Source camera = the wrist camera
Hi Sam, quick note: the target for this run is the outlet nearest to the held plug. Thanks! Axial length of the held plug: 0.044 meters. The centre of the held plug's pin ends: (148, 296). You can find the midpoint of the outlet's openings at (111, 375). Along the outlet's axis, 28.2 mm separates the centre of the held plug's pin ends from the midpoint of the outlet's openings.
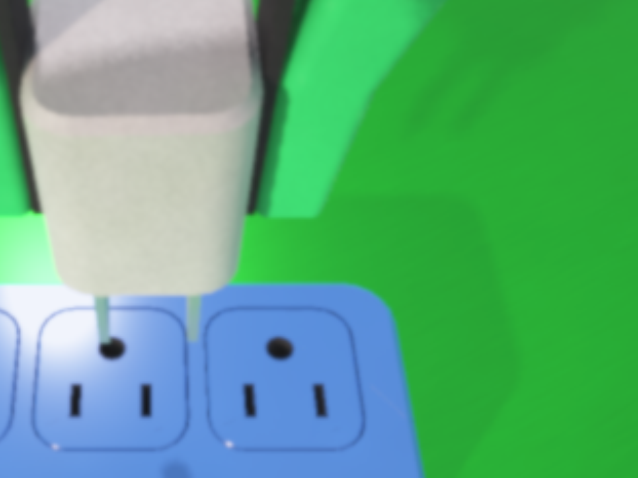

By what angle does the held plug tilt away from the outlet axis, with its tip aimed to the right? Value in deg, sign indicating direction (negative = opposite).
+1

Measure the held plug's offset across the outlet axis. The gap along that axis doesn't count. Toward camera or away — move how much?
3 mm away from the camera.

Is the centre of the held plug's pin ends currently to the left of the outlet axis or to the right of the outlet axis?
Right

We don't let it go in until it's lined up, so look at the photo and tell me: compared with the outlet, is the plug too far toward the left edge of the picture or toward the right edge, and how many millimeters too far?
Toward the right edge, 6 mm
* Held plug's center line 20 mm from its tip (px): (145, 201)
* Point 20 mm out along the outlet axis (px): (106, 312)
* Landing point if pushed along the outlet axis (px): (147, 388)
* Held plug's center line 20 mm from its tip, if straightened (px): (149, 201)
